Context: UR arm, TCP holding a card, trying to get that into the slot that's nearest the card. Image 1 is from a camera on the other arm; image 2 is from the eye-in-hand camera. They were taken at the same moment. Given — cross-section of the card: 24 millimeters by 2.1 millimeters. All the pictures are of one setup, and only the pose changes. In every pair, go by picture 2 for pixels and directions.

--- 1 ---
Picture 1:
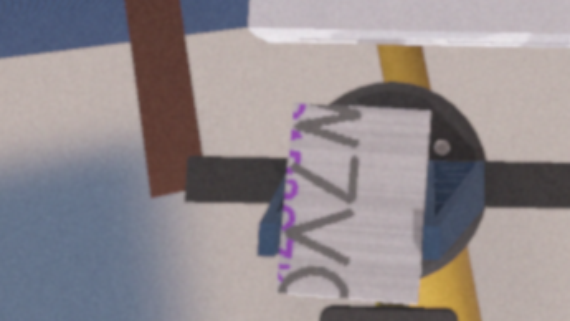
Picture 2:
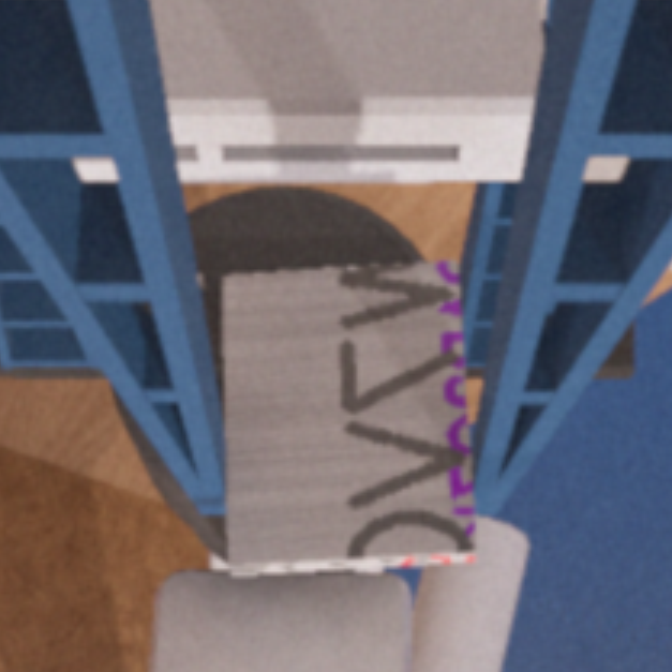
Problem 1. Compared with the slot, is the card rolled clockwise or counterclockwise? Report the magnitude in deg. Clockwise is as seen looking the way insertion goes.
3.0 degrees counterclockwise

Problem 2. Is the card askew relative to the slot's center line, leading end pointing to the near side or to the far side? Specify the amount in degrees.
0.0 degrees

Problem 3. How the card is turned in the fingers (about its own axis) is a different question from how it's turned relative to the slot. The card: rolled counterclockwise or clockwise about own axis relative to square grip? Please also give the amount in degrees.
3.0 degrees counterclockwise

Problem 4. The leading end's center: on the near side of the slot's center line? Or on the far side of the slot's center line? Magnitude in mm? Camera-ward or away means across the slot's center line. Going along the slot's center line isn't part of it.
2.8 mm to the far side

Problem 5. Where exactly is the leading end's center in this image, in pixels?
(339, 272)

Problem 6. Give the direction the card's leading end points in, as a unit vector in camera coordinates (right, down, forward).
[-0.04, -0.97, 0.26]

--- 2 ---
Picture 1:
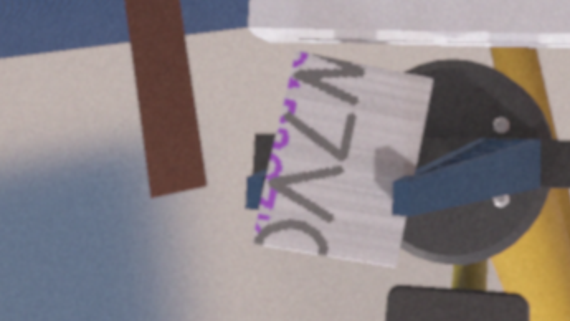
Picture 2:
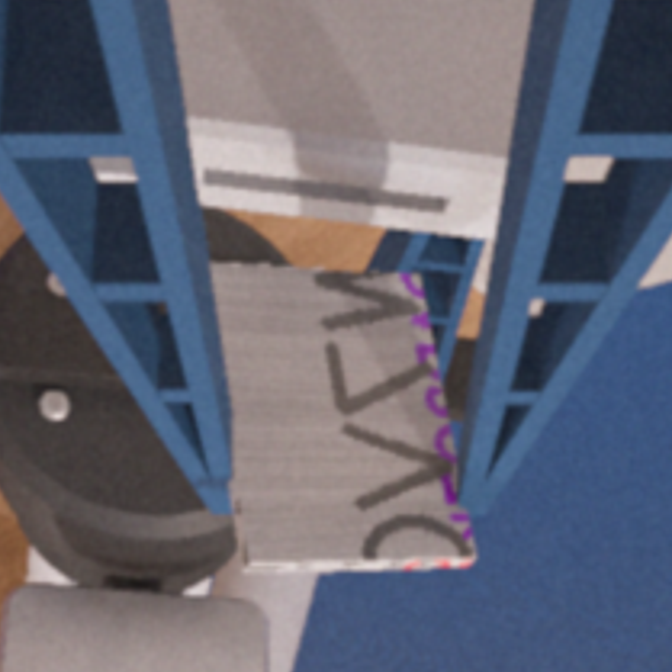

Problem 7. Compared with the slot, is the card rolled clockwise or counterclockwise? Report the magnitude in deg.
10.3 degrees clockwise

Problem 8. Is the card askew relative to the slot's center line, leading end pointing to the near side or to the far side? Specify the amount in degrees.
1.6 degrees to the near side

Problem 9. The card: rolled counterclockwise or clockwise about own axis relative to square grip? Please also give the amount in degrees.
21.7 degrees clockwise

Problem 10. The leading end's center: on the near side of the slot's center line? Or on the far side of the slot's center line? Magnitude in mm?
6.5 mm to the far side

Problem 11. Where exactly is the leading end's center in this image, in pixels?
(309, 273)

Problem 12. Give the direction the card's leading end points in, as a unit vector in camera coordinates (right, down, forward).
[-0.16, -0.96, 0.23]

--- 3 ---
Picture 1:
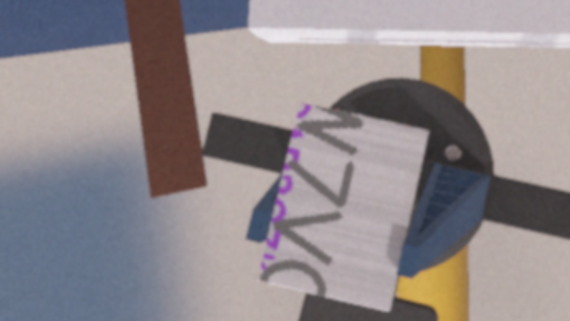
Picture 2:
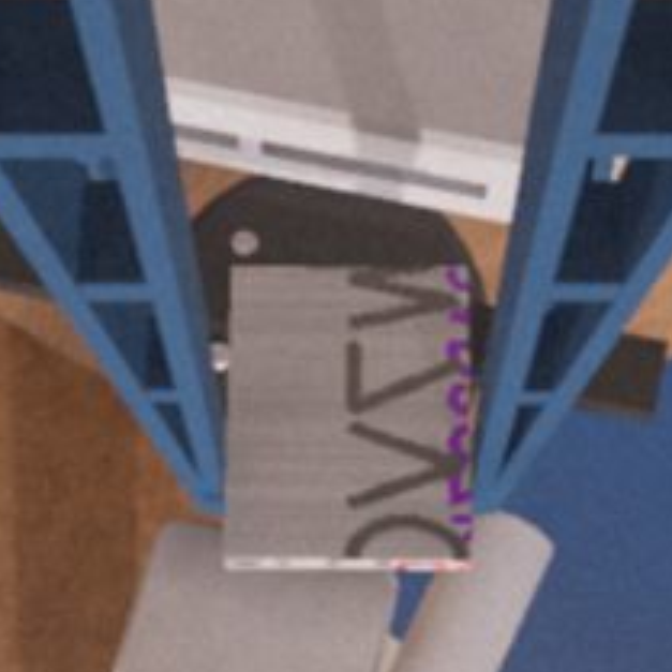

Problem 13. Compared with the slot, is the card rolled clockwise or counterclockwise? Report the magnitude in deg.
1.8 degrees counterclockwise

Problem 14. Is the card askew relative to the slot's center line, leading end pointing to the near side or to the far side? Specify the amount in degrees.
2.8 degrees to the far side

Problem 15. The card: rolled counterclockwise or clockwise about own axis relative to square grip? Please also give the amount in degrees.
0.7 degrees clockwise

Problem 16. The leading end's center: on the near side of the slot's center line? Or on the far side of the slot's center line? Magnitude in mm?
2.2 mm to the near side

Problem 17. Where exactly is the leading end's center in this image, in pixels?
(349, 272)

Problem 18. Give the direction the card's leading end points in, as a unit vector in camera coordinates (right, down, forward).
[0.01, -0.97, 0.26]

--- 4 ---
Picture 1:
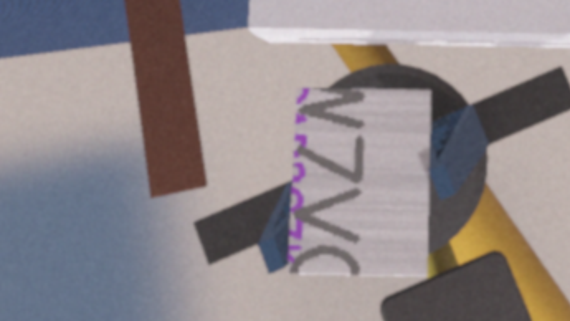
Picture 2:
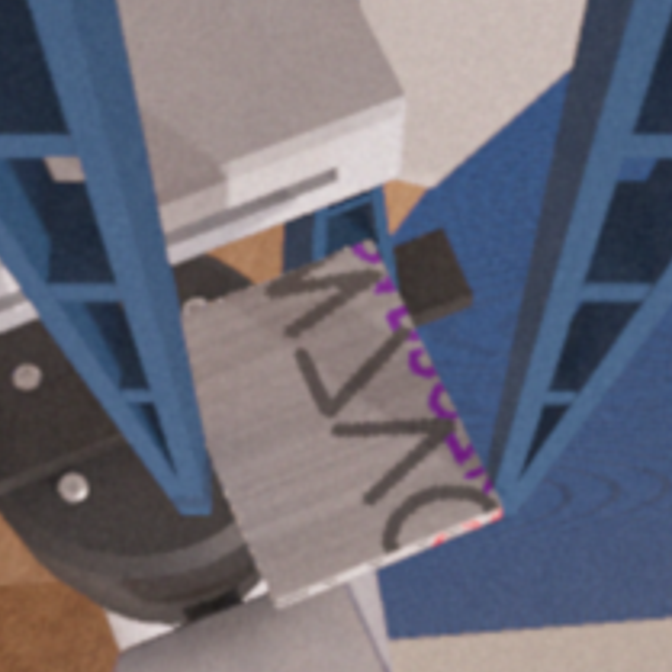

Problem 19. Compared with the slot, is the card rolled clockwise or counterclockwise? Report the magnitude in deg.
0.0 degrees

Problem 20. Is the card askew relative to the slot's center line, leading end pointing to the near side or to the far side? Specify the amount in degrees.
0.1 degrees to the near side

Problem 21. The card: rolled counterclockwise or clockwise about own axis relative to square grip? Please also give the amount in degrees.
0.1 degrees clockwise

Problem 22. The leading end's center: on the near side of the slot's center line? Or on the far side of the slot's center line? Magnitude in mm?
0.1 mm to the far side

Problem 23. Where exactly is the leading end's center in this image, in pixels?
(262, 286)

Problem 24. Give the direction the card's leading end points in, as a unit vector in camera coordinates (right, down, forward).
[-0.40, -0.89, 0.22]

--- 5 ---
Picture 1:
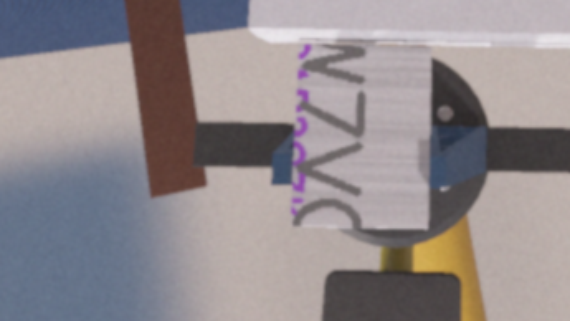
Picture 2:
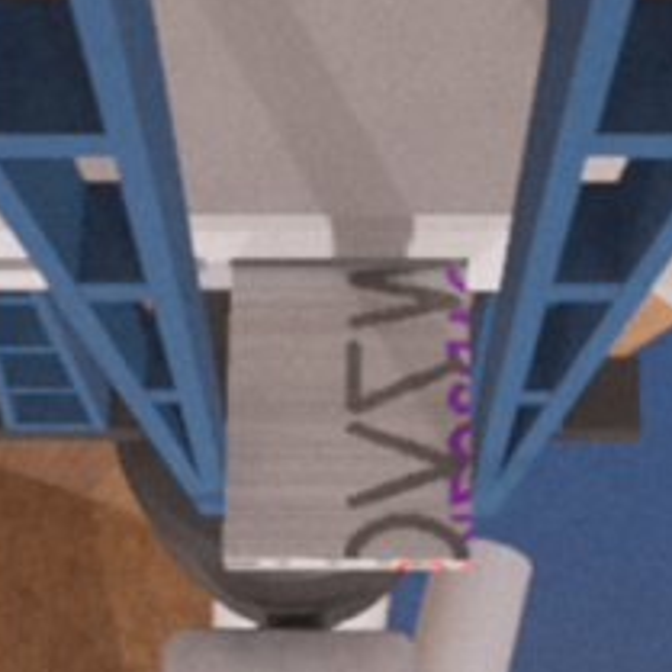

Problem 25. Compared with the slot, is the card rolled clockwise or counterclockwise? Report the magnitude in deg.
0.0 degrees

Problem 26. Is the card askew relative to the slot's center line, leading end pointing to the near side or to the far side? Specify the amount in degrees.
0.0 degrees

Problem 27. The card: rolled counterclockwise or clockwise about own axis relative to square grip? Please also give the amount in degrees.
0.0 degrees

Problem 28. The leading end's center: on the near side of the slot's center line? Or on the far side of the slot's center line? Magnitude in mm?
0.0 mm

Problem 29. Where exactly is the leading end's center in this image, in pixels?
(349, 272)

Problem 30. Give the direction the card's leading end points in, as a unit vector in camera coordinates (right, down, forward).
[0.01, -0.97, 0.26]
